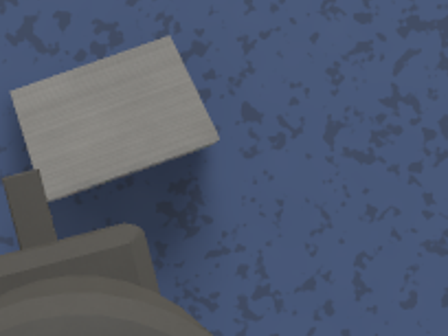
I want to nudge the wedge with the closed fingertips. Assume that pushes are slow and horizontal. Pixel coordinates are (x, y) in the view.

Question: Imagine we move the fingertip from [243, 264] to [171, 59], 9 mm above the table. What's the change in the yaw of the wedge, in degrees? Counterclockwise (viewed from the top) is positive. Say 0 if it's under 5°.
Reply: 59
